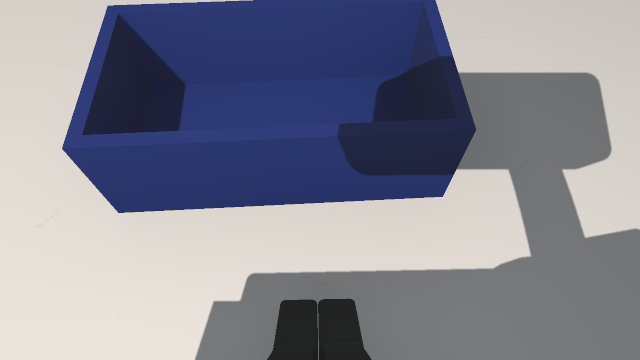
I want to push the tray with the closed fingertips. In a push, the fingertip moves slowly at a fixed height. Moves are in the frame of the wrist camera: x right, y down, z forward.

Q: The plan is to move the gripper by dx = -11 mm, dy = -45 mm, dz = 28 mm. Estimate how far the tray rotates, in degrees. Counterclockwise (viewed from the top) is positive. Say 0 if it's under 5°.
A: 0
